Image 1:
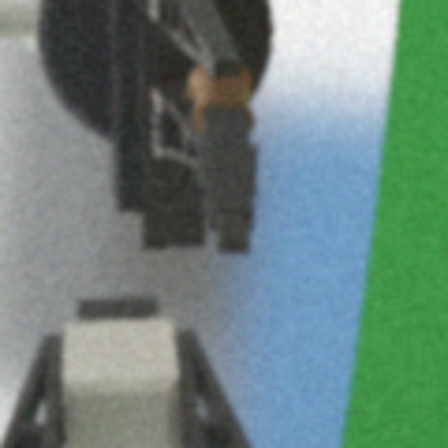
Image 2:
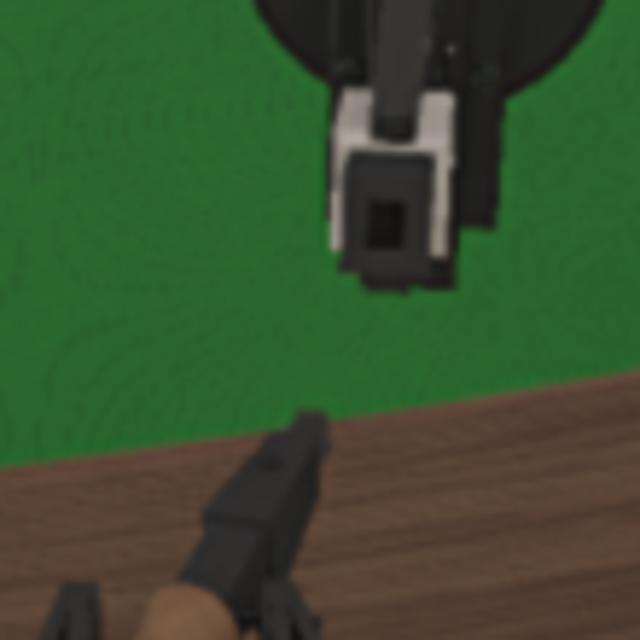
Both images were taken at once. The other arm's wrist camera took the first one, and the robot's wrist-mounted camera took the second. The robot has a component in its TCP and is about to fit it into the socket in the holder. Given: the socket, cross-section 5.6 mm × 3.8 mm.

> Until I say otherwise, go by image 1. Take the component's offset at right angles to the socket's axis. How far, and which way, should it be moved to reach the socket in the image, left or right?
19 mm left

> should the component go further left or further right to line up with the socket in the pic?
further left

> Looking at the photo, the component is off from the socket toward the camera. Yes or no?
Yes

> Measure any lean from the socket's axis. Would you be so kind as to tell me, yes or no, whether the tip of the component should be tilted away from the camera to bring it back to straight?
No

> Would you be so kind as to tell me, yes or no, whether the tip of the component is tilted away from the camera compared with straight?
Yes

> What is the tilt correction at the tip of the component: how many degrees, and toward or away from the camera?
12° toward the camera

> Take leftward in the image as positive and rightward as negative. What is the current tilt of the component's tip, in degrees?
5°

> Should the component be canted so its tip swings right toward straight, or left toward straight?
Right
